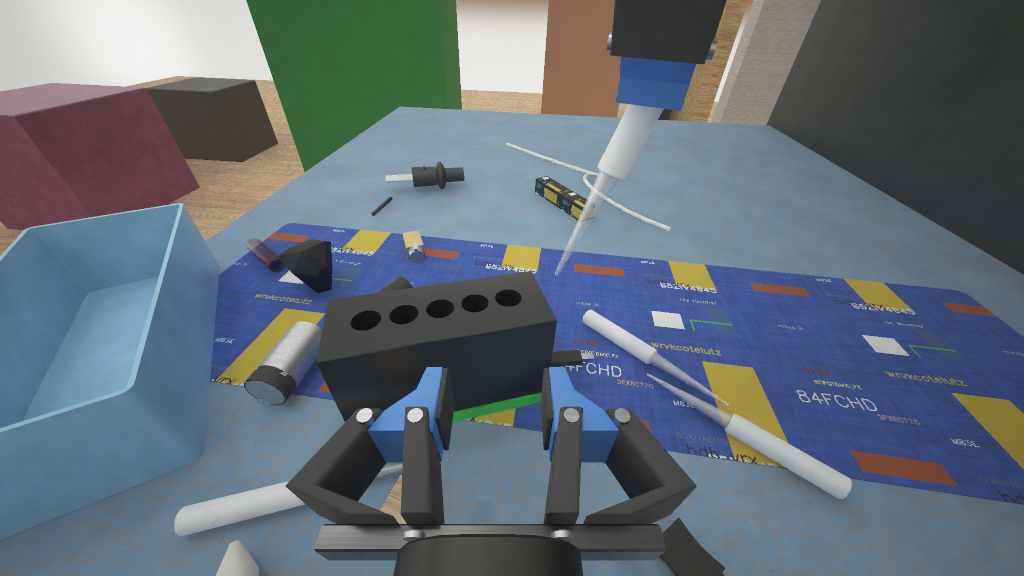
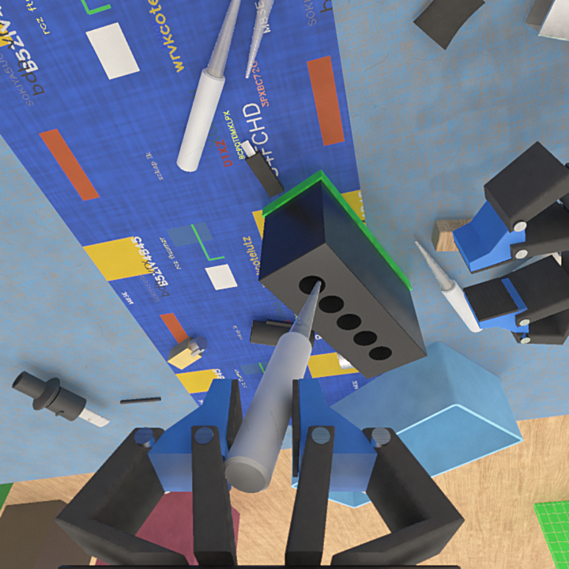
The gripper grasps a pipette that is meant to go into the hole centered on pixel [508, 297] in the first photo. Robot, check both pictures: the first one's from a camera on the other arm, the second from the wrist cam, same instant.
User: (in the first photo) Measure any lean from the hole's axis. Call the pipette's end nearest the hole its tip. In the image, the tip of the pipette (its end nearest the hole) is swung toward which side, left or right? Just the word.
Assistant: left
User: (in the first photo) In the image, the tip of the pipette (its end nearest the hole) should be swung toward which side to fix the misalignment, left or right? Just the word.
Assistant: right
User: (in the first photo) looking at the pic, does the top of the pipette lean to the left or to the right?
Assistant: right
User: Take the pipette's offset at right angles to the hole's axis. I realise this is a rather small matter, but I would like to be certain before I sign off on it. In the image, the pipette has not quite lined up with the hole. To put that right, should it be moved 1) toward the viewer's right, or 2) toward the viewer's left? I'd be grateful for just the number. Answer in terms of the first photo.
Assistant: 2
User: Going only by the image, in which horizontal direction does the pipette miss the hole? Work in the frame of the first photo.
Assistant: Rightward
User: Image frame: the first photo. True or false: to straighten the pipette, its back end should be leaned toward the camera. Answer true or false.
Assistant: true
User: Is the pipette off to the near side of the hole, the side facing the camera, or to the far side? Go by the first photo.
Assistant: near
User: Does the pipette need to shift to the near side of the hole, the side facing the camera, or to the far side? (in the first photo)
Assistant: far
